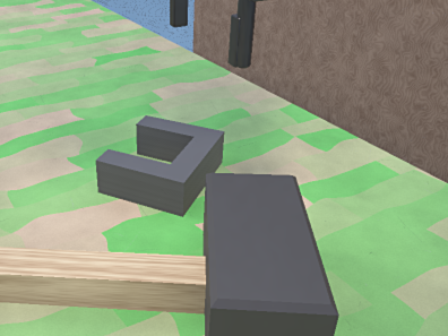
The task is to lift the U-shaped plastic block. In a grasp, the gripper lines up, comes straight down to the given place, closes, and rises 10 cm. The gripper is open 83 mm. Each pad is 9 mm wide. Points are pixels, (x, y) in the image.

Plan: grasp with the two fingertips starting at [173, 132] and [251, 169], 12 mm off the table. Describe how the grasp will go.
It slips out as the fingers close.
